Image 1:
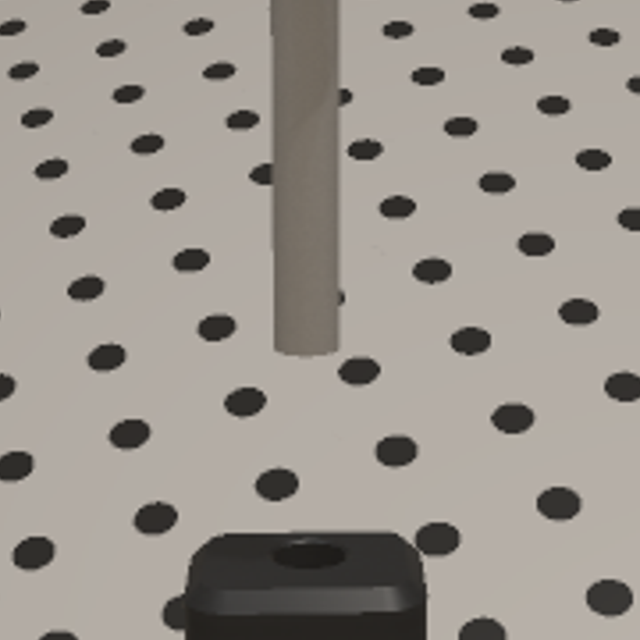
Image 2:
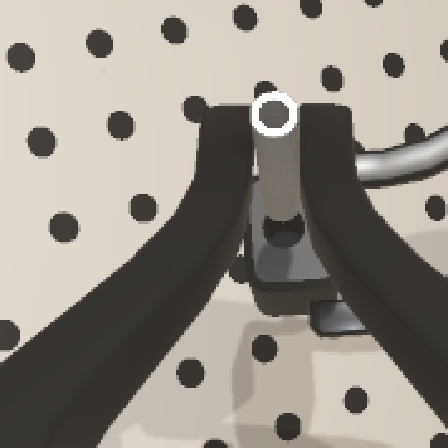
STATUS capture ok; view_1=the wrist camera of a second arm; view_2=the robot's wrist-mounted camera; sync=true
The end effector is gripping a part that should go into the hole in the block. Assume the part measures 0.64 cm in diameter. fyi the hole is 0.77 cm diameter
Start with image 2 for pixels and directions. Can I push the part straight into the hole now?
Yes. It's lined up and straight, so guide it straight in.
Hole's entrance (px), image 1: (309, 553)
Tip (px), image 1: (307, 348)
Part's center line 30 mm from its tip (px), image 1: (305, 37)
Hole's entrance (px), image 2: (283, 227)
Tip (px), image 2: (281, 204)
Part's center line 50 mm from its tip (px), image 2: (275, 126)
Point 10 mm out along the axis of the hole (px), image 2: (282, 217)
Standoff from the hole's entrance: 21.4 mm
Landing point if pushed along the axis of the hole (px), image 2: (283, 226)
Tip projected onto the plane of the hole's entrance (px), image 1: (310, 553)
